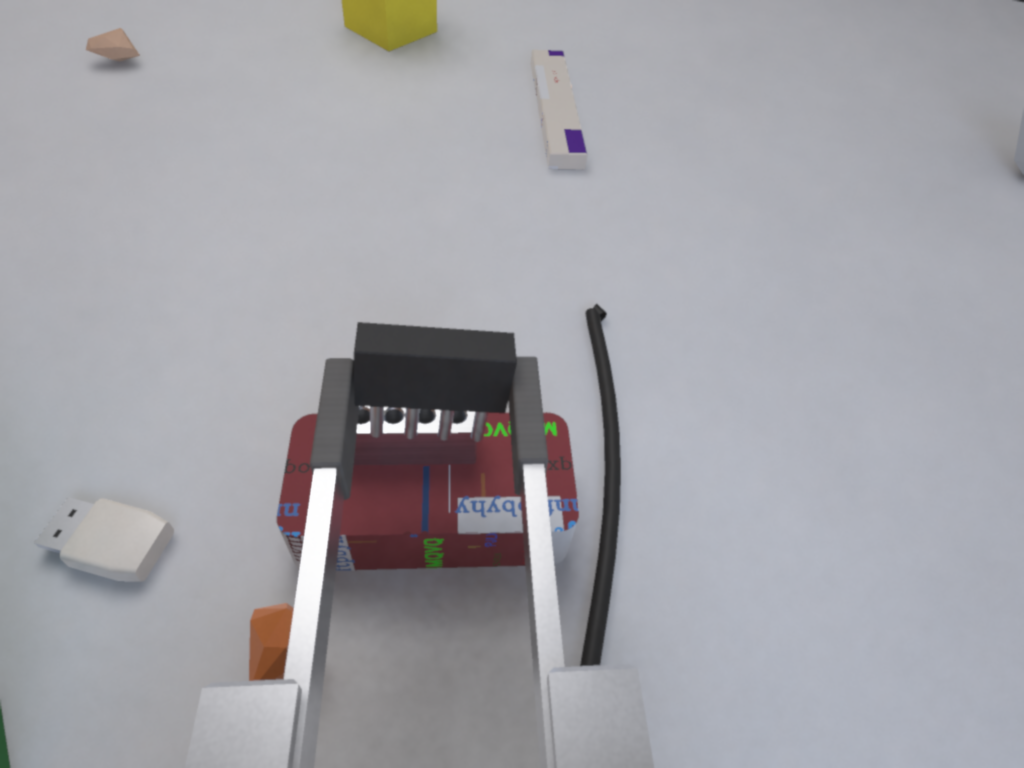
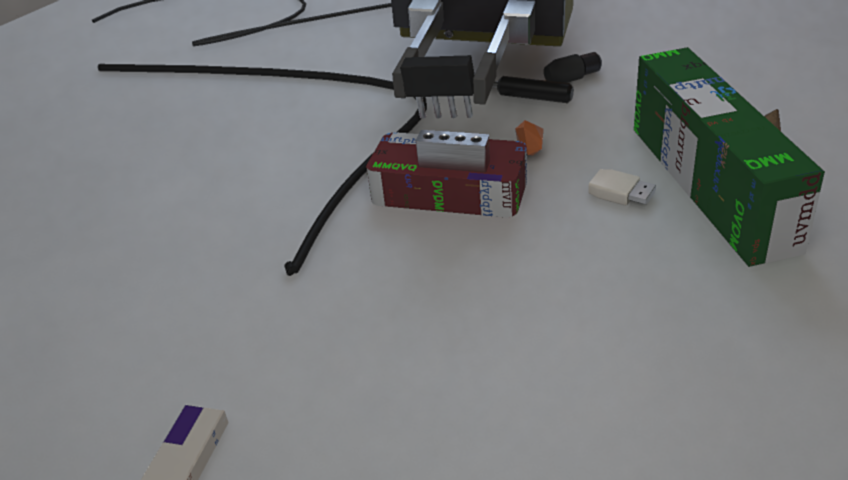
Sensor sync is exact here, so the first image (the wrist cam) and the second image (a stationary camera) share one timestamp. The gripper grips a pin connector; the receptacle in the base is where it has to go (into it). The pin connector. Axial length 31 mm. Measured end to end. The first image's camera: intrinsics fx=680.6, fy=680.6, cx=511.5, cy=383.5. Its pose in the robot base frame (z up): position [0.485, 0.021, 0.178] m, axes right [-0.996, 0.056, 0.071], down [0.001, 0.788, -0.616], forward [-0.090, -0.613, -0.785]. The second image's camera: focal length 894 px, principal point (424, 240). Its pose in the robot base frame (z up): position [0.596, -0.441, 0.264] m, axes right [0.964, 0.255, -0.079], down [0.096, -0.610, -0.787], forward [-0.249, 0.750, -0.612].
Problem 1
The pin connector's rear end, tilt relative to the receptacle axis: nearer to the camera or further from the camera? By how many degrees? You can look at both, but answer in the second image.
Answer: 2° nearer
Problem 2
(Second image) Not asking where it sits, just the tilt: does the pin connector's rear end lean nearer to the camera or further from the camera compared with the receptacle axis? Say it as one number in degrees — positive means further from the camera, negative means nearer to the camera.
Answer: -2
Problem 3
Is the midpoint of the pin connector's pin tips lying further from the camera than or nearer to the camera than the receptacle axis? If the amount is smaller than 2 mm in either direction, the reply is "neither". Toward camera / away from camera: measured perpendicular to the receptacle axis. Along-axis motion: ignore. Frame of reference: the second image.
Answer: Further
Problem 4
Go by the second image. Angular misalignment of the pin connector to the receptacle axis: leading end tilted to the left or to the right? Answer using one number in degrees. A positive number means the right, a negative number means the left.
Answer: 6
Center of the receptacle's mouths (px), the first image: (409, 415)
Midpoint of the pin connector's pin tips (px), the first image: (427, 434)
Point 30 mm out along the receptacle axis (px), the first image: (403, 336)
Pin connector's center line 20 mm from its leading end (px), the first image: (433, 378)
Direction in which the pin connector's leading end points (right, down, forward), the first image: [-0.15, 0.67, 0.73]
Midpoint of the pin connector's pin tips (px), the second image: (446, 116)
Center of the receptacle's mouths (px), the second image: (452, 137)
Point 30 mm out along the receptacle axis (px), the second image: (448, 82)
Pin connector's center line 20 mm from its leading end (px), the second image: (439, 81)
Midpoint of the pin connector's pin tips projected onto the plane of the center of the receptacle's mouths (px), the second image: (447, 126)
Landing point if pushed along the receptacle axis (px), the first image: (428, 447)
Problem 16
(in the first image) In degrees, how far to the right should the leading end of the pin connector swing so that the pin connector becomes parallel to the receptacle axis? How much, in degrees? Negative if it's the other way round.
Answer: 5
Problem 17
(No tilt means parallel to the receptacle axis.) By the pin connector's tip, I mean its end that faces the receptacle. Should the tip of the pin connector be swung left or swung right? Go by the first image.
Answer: It should be swung right.
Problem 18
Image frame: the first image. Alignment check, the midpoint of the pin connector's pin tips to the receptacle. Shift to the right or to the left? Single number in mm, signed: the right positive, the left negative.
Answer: -4.1
